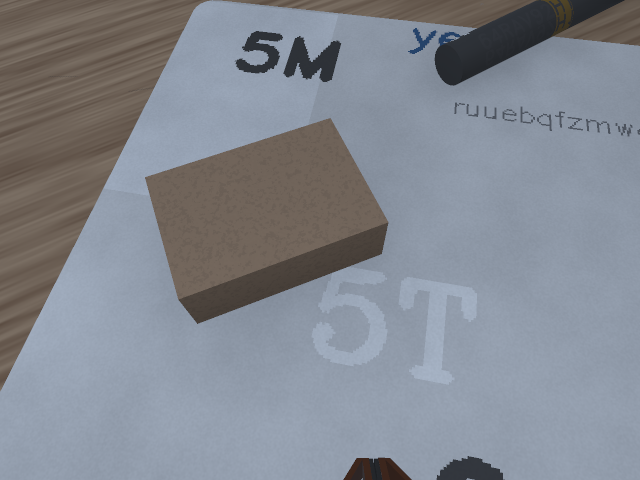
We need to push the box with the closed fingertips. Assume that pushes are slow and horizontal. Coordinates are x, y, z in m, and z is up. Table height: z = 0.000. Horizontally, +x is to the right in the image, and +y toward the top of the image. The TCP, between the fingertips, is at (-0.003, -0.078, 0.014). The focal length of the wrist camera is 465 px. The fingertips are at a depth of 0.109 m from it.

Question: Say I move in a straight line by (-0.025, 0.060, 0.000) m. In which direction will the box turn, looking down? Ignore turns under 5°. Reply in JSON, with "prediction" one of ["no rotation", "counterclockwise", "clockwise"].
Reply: {"prediction": "no rotation"}
